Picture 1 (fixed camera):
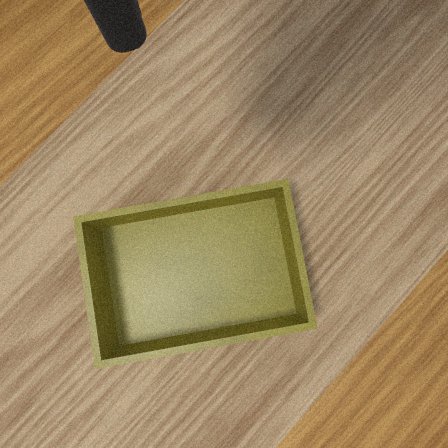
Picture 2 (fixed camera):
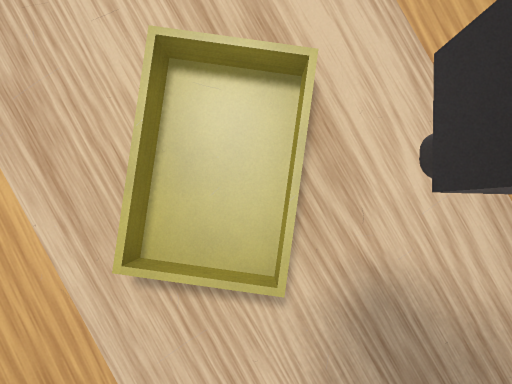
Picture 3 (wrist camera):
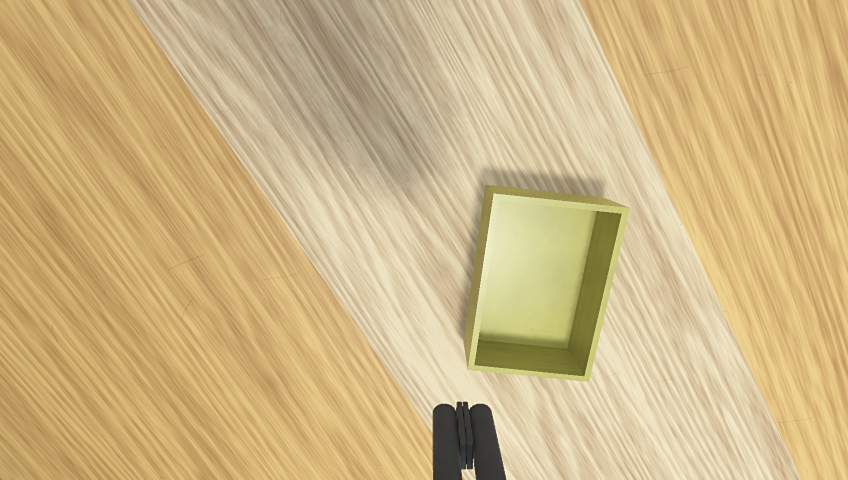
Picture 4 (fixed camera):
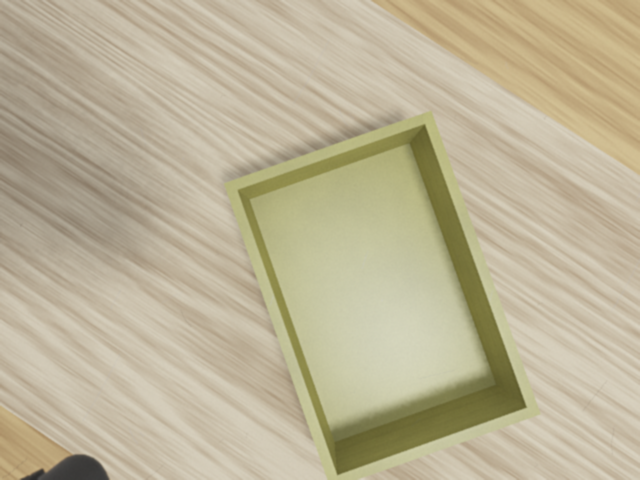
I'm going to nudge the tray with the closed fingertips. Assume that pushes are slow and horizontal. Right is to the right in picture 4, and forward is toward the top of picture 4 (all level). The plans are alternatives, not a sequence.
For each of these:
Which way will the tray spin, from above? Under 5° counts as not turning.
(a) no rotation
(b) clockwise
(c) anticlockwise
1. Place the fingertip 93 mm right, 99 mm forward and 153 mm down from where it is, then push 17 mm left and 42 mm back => c
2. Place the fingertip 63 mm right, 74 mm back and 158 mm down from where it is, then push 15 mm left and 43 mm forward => b
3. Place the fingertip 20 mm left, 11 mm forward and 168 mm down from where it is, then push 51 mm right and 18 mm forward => b
